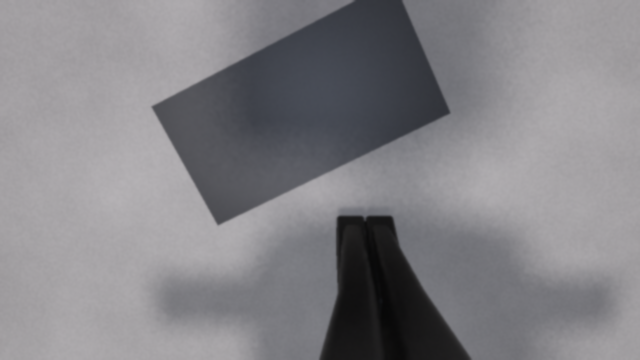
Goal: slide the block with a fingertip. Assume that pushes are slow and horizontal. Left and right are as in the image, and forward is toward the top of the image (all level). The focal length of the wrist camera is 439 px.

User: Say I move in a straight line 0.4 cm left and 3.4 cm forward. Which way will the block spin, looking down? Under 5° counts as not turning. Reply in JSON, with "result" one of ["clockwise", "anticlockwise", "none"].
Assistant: {"result": "anticlockwise"}

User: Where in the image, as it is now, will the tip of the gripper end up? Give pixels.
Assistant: (349, 87)

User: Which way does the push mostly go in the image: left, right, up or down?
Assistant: up

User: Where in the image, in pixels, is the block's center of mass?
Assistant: (302, 108)
